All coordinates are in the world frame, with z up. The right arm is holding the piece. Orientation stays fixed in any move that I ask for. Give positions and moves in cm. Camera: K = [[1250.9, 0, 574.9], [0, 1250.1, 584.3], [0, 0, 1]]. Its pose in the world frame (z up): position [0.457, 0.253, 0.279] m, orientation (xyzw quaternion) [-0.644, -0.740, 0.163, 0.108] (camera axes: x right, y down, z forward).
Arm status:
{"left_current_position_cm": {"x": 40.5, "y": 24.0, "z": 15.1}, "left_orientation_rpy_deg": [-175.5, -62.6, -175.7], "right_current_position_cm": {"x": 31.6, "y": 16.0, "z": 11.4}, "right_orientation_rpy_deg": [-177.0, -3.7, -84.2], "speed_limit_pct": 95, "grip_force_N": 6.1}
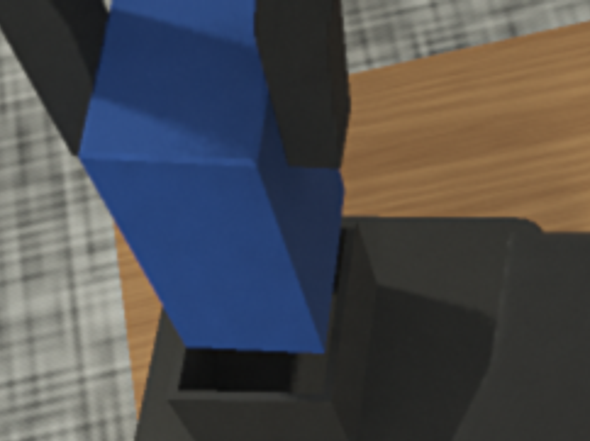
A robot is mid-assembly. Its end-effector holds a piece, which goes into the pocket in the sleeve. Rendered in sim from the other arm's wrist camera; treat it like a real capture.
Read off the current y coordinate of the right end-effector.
16.0 cm

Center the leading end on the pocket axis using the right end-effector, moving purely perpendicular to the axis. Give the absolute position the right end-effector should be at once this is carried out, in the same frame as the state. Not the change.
{"x": 32.1, "y": 15.8, "z": 11.4}

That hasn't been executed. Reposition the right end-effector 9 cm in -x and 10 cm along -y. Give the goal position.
{"x": 22.6, "y": 6.0, "z": 11.4}

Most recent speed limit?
95%
